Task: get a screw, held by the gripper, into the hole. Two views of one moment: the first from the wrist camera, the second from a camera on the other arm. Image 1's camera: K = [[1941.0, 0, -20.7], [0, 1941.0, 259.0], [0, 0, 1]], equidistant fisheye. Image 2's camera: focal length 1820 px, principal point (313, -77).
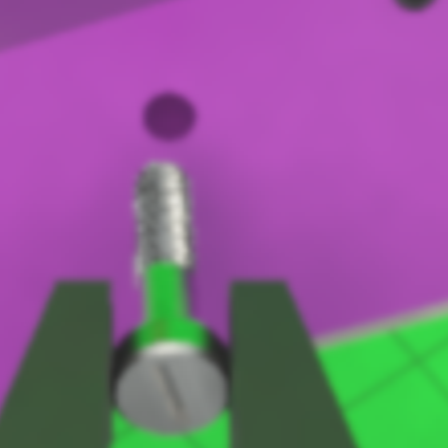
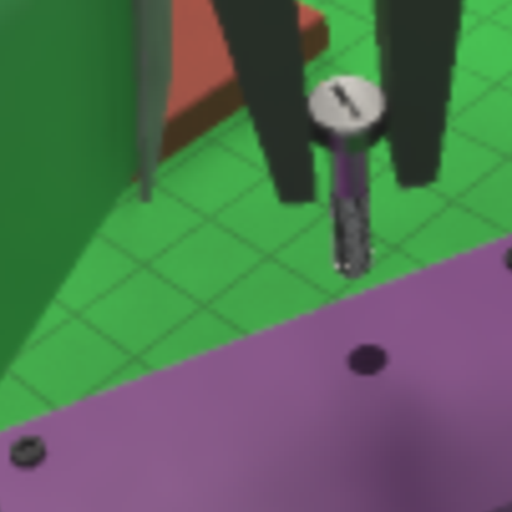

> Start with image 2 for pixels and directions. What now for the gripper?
Tilt the screw's tail end 2° left and 7° away from the camera, pivoting on its leading end. Shift the screw 0.8 mm right and 1.0 mm toward the camera. Then push it straight in.
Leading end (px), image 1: (161, 183)
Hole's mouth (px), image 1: (169, 116)
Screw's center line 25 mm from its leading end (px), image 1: (170, 366)
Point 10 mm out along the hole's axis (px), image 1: (169, 164)
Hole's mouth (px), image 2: (367, 359)
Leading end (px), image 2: (352, 264)
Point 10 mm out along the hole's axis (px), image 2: (362, 302)
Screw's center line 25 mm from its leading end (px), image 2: (347, 123)
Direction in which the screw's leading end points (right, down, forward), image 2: [0.04, 0.77, 0.64]
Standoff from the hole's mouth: 15.7 mm
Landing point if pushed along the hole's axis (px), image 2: (361, 354)
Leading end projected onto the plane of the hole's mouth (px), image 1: (161, 107)
